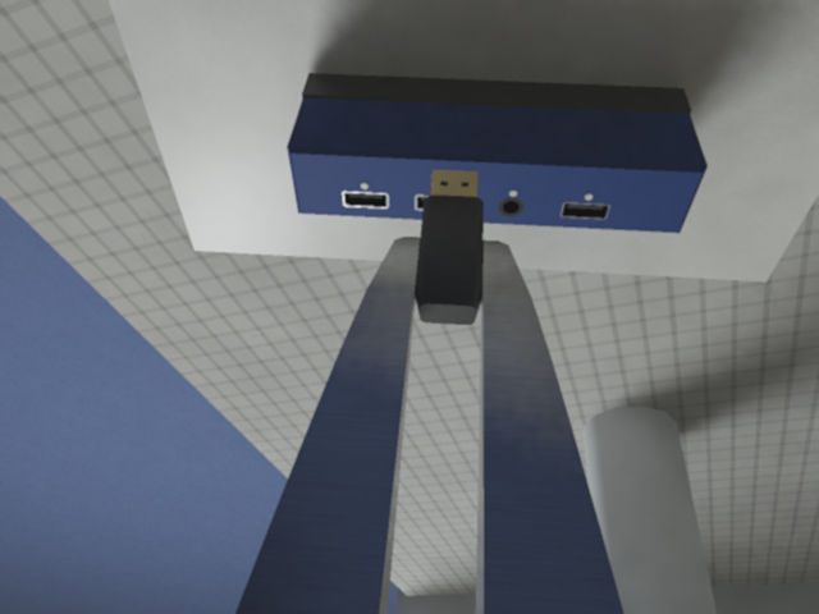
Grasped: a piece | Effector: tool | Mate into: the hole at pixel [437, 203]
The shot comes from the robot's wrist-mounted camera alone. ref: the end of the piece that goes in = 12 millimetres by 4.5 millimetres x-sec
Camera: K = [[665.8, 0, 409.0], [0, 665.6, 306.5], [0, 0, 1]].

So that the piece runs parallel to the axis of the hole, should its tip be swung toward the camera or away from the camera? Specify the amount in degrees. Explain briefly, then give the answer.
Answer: If it were straight, the piece would be seen about 38° from end-on
It's seen about 38° from end-on
Its back end leans 38 - 38 = 0°
So: 0 deg

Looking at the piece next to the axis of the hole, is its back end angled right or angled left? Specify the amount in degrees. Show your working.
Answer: Tip at [454, 177]
30 mm back along its center line: [450, 257]
If it were straight, that would be at [450, 257]
The difference has a component of 0.0 px left
At about 4.27 px/mm, that's 0.0 / 4.27 = 0.0 mm
Its back end leans asin(0.0 / 30) = 0° that way
So: 0 deg

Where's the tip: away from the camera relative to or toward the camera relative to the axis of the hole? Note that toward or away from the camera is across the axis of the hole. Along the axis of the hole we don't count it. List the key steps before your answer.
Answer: Tip at [454, 177], hole at [437, 203]
Gap along the axis ≈ 5.1 mm
Pushed straight in, it lands at [455, 165]
Its miss has a component of 39.3 px toward the camera
Scale that way ≈ 2.86 px/mm
Offset = 39.3 / 2.86 = 13.7 mm
So: Toward
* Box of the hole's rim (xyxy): [416, 195, 460, 211]
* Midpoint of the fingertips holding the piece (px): [451, 244]
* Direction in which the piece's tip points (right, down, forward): [0.08, -0.76, 0.65]
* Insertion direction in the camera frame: [0.08, -0.76, 0.65]
